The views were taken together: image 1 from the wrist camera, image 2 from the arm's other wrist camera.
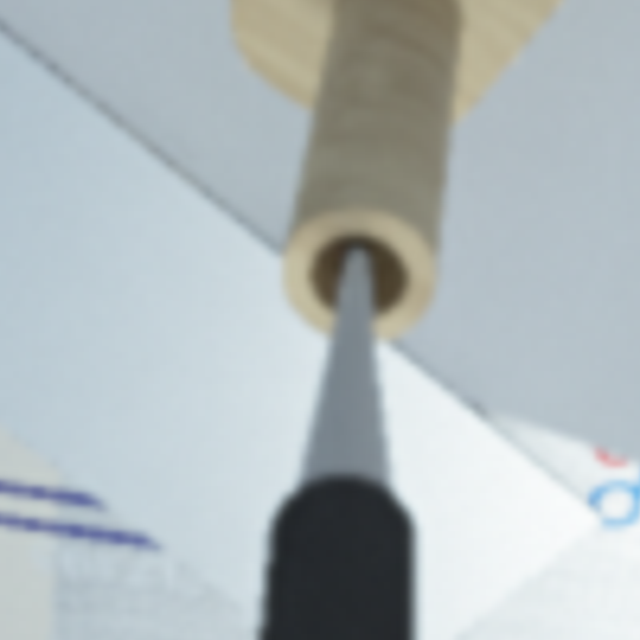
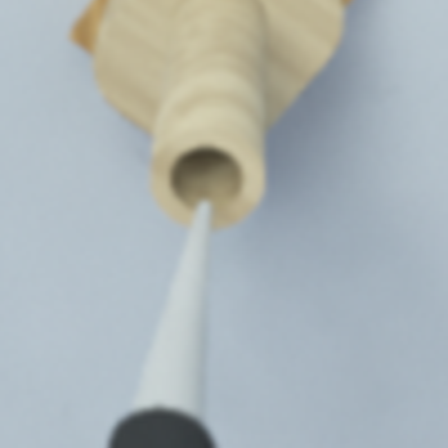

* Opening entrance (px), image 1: x=358, y=277
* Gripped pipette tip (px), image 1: x=357, y=258
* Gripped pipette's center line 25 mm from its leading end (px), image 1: x=350, y=392
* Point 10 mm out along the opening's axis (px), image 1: x=349, y=336
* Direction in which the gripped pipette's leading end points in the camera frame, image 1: [-0.03, -0.53, 0.85]
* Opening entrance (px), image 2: x=206, y=179
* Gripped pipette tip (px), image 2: x=205, y=207
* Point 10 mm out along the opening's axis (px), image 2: x=203, y=215
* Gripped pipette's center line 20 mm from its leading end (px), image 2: x=189, y=298
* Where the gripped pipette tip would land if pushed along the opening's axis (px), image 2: x=205, y=201
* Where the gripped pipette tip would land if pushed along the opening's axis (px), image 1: x=359, y=248
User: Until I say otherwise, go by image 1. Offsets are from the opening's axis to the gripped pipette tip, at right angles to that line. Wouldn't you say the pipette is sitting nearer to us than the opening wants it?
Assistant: Yes
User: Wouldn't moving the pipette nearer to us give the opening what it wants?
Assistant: No
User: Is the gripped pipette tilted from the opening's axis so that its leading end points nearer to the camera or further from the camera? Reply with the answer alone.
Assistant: Further
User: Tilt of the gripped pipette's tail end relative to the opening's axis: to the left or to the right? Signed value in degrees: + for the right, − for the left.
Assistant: 2
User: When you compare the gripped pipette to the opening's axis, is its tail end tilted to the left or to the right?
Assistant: Right
